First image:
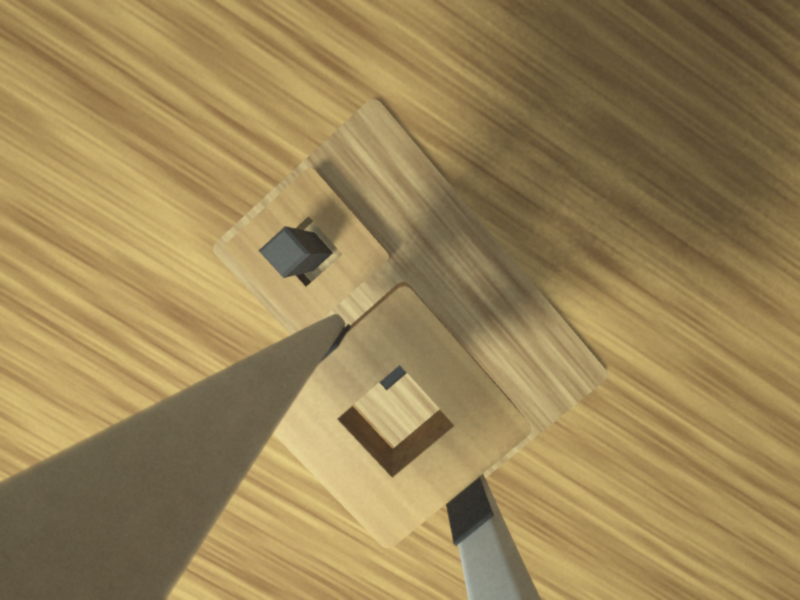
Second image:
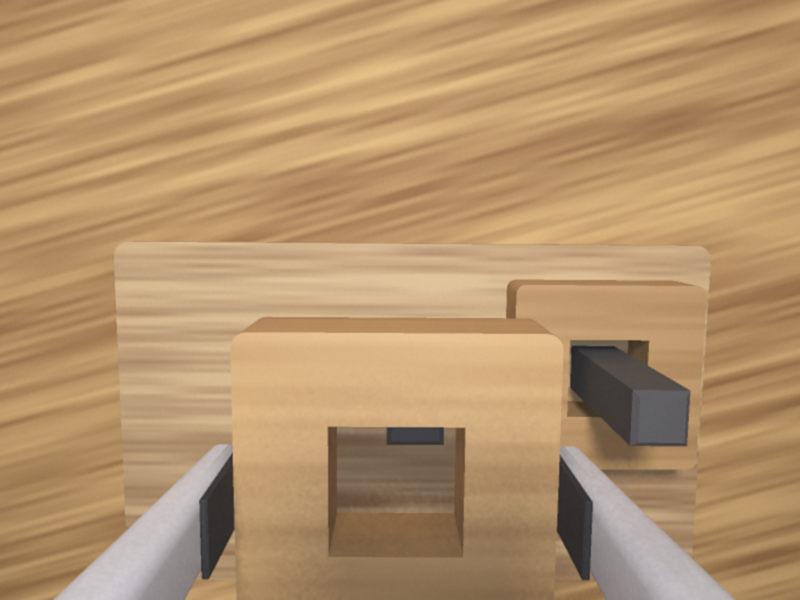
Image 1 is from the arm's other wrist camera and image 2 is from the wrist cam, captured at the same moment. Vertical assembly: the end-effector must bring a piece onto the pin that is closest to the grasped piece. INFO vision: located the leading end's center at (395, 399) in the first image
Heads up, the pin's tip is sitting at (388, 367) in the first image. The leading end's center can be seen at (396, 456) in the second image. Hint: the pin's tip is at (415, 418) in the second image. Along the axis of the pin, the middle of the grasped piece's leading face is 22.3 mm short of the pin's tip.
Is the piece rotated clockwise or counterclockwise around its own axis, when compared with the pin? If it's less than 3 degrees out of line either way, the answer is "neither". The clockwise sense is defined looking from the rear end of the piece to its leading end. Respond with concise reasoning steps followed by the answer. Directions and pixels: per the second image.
Across its leading end, its midline runs from (255, 455) to (536, 457)
Matched to the pin, that would run from (255, 455) to (536, 457)
So it's rolled about 0°
=> neither
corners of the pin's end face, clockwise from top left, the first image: (367, 366), (389, 347), (408, 368), (386, 387)
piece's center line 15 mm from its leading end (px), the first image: (395, 421)
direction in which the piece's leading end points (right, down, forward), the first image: [-0.01, -0.12, 0.99]
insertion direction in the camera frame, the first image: [-0.01, -0.12, 0.99]
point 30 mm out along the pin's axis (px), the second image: (421, 473)
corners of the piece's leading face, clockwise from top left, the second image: (252, 316), (541, 318), (532, 588), (257, 587)
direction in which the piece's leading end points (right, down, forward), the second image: [-0.01, -0.12, 0.99]
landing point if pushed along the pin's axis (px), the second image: (396, 418)
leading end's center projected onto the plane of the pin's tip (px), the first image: (396, 376)
